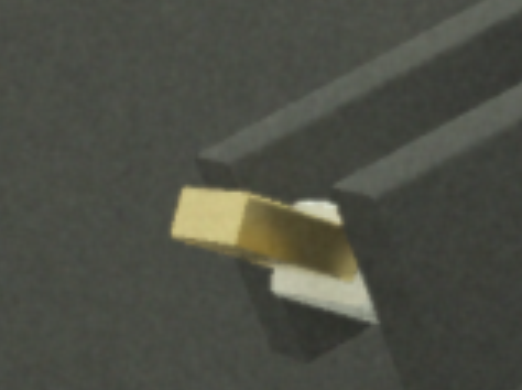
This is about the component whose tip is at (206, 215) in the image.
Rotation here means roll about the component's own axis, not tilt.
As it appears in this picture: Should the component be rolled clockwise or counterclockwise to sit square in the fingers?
Clockwise
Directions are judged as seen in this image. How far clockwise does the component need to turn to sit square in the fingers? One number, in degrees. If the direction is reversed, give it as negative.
4
